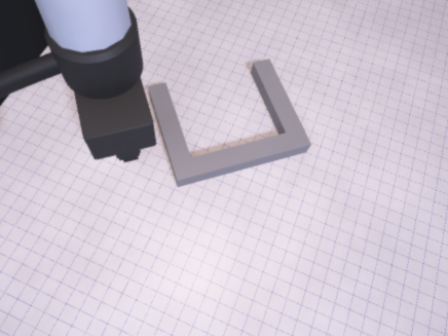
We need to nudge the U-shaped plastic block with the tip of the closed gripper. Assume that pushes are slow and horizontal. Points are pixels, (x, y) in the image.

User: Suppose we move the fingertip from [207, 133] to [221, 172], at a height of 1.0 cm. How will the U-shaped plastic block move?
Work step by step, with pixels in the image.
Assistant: In the image, it goes mostly down.
The center of mass is at [230, 130].
The push's line passes left of the center of mass.
Pushing down, left of the center of mass, turns it counterclockwise.
Answer: It slides, and turns counterclockwise by about 10° (seen from above).
